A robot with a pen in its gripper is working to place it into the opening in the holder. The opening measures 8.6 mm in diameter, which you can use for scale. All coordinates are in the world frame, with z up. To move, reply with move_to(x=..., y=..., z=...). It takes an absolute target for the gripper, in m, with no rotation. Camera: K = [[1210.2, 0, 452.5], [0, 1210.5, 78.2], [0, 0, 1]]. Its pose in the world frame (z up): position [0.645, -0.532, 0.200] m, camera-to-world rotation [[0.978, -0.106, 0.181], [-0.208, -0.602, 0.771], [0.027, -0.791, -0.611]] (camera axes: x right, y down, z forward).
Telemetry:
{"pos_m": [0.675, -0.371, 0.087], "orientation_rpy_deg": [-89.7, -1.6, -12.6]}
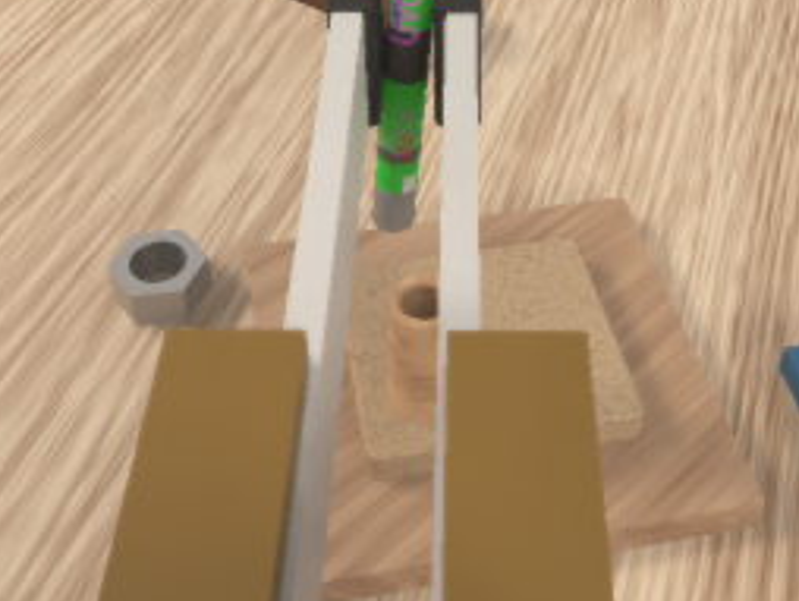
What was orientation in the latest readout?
[-89.7, -1.6, -12.6]
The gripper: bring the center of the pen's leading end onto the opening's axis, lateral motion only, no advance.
move_to(x=0.679, y=-0.379, z=0.087)
